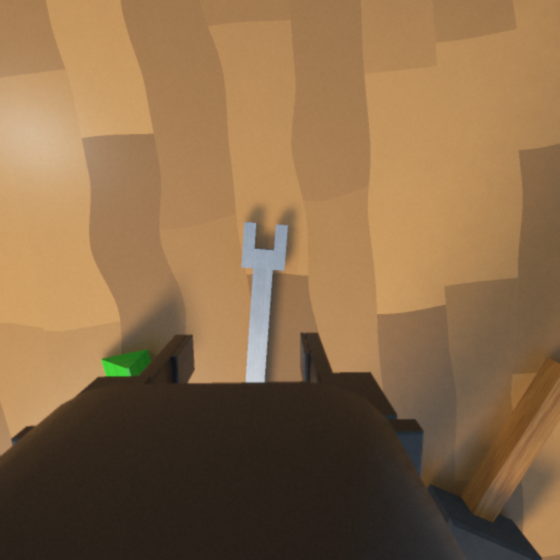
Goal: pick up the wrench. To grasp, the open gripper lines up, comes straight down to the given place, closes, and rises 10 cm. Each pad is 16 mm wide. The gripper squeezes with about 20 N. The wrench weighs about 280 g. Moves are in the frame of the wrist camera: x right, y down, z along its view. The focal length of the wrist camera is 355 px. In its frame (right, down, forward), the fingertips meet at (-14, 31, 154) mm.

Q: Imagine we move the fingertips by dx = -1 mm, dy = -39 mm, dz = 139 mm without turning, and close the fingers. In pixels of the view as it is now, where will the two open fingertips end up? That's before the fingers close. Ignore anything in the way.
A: (233, 270) and (289, 269)

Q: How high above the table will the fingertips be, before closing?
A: 16 mm

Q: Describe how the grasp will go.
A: The fingers miss it, and close on air.

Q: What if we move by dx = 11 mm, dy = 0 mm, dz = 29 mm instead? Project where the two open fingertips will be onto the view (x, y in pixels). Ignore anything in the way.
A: (228, 340) and (317, 339)

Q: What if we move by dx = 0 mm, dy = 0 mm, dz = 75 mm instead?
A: (222, 328) and (293, 327)
